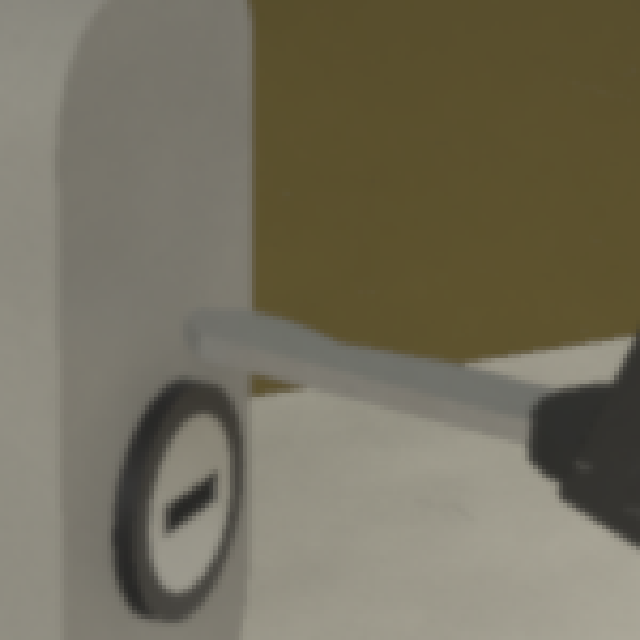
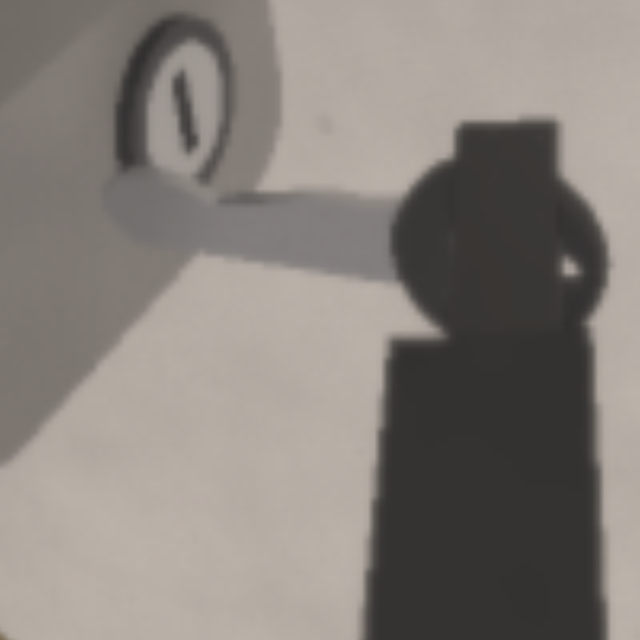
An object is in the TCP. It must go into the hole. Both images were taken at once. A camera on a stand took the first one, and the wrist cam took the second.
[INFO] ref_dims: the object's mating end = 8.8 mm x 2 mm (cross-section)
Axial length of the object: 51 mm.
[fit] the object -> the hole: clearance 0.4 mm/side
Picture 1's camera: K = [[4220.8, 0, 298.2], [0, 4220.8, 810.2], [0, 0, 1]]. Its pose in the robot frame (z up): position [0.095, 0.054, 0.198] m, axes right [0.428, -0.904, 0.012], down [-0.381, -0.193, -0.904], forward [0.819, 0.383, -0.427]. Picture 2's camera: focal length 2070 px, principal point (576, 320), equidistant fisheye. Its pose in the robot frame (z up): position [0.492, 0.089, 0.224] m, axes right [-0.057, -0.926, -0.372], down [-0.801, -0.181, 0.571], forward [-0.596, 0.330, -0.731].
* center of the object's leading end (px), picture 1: (191, 323)
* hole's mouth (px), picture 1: (190, 503)
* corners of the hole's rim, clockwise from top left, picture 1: (164, 506), (216, 469), (216, 500), (164, 538)
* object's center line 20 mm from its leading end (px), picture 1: (415, 382)
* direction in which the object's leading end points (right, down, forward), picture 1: [-0.89, -0.27, 0.37]
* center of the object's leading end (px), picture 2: (107, 196)
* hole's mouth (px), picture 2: (184, 113)
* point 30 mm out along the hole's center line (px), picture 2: (445, 155)
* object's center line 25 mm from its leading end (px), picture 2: (339, 231)
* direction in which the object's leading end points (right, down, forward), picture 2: [-0.95, -0.15, 0.26]
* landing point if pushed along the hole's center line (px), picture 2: (105, 195)
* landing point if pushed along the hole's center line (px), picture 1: (188, 323)
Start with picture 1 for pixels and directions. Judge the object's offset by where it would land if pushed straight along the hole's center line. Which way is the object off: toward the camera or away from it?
Toward the camera, 6.2 mm.
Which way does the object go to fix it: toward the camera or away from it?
Away from the camera, 6.2 mm.
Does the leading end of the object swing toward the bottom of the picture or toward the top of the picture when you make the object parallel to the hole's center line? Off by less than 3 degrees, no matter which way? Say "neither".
down
